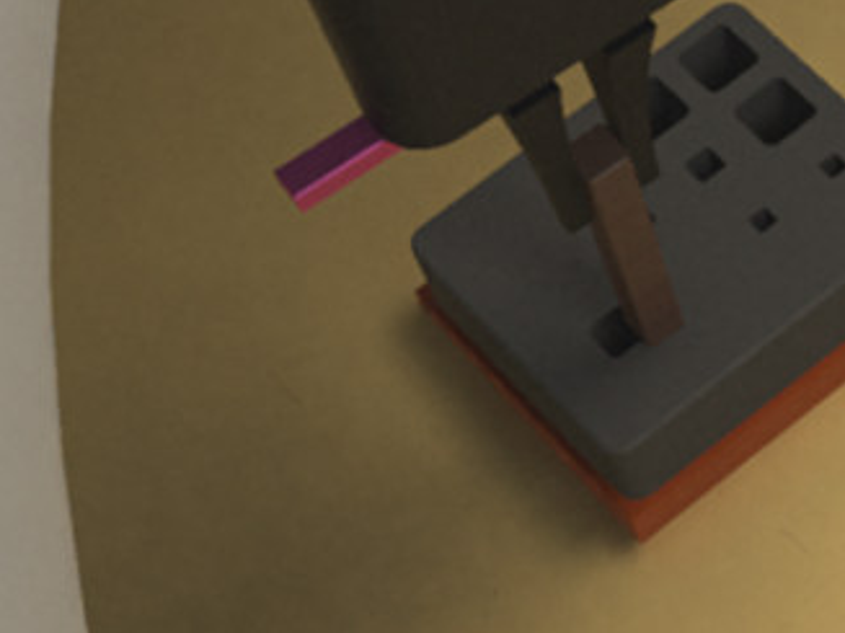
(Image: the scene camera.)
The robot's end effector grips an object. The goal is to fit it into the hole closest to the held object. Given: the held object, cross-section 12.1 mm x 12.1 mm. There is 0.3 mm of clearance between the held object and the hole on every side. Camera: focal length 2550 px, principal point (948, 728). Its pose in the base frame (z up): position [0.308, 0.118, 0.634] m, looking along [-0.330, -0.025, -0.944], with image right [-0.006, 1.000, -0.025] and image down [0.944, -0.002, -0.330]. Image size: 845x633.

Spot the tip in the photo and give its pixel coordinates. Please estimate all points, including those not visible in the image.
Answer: (655, 321)
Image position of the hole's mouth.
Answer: (618, 331)
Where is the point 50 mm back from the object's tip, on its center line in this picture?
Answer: (622, 228)
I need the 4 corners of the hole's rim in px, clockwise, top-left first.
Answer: (585, 330), (622, 301), (652, 331), (614, 360)
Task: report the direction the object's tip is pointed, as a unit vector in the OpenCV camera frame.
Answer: [0.05, 0.30, 0.95]
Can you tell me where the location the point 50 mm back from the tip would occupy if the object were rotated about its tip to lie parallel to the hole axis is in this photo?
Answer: (617, 212)
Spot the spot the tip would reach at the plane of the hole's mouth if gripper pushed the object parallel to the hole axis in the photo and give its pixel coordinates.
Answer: (655, 323)
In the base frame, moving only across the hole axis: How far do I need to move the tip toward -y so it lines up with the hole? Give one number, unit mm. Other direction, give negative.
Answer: 10
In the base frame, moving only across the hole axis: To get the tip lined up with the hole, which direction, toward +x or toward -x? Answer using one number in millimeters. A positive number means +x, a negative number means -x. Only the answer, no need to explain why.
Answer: 2
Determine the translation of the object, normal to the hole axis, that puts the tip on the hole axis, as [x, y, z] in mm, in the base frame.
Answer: [2.0, -9.8, -0.4]
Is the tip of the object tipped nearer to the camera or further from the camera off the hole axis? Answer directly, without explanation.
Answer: further
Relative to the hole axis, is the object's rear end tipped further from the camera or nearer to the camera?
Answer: nearer
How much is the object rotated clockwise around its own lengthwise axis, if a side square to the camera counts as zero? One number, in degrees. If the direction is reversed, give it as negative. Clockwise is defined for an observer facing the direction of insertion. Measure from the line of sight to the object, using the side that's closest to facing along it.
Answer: -17
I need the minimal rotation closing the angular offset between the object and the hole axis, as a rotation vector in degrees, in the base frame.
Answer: [2, -5, 0]
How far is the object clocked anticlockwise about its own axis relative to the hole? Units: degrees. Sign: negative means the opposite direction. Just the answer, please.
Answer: -4
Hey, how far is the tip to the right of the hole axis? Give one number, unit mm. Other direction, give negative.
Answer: 10
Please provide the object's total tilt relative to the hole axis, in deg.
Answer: 6°
